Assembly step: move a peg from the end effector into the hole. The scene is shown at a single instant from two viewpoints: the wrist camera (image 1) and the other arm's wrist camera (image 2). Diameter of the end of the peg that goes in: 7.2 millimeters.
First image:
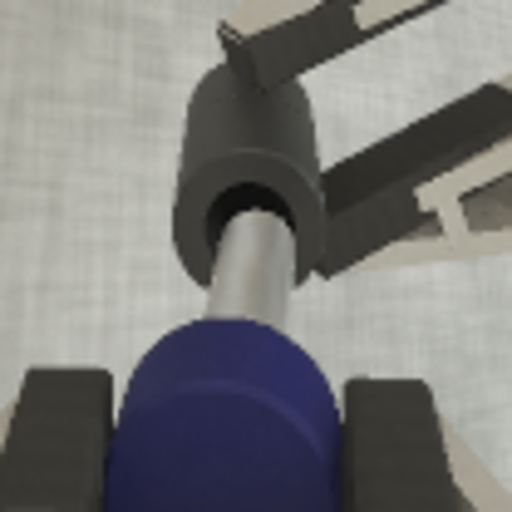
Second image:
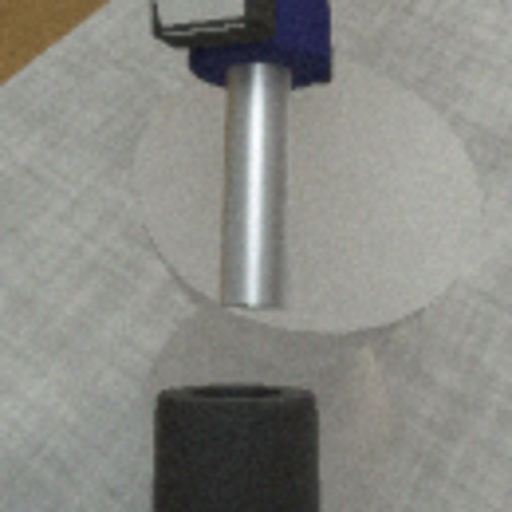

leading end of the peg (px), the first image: (257, 248)
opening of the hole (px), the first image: (249, 227)
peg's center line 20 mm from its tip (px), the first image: (237, 384)
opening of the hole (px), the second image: (236, 392)
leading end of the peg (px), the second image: (253, 306)
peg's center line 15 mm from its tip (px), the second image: (257, 157)
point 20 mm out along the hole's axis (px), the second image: (236, 185)
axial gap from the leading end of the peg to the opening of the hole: 8.0 mm
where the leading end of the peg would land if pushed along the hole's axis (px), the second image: (254, 394)
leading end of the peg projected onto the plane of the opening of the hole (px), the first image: (257, 207)

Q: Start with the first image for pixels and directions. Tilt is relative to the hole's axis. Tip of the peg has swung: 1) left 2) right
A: 2

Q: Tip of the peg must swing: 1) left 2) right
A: 1

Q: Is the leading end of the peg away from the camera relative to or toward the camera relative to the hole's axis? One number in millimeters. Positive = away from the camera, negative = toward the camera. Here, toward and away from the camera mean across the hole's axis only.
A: -2.1

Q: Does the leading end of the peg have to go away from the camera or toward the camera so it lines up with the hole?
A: away

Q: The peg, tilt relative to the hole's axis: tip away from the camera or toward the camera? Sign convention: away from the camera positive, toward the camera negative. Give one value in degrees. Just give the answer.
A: 0

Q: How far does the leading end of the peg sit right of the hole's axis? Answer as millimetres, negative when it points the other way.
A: 0.8

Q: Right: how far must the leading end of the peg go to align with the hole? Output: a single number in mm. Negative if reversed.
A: -0.8
